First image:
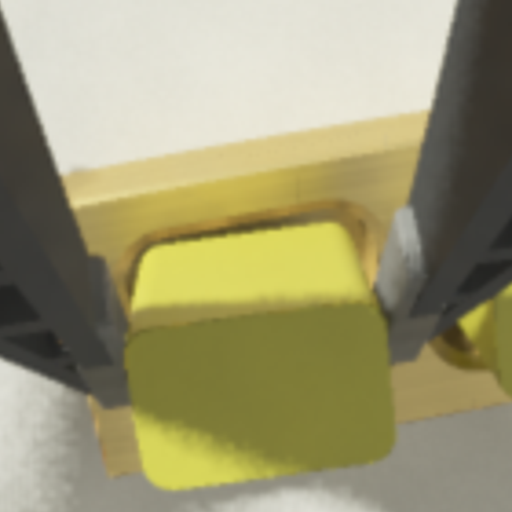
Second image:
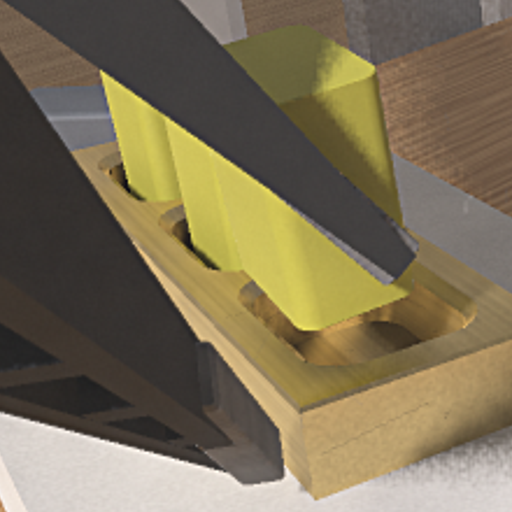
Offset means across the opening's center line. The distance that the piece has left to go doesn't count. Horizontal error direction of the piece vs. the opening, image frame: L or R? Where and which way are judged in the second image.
L
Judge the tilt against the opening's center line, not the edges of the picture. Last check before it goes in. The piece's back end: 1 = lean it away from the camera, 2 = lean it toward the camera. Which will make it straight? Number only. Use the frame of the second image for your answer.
1
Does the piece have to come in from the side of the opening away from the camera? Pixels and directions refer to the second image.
No
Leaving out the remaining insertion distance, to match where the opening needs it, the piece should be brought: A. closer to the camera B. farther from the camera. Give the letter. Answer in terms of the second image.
B
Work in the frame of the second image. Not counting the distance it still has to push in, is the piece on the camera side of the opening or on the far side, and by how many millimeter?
On the camera side, 2.3 mm.
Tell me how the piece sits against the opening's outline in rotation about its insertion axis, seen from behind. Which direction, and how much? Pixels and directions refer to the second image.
Clockwise, 2 degrees
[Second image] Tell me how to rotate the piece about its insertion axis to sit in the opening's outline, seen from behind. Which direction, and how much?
Counterclockwise, 2 degrees
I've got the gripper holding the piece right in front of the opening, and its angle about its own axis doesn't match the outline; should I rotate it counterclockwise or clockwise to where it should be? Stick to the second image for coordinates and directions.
Rotate it 2° counterclockwise.
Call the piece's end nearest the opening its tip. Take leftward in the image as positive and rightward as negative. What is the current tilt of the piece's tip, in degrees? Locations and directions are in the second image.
-3°
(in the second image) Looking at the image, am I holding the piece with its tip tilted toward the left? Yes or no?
No
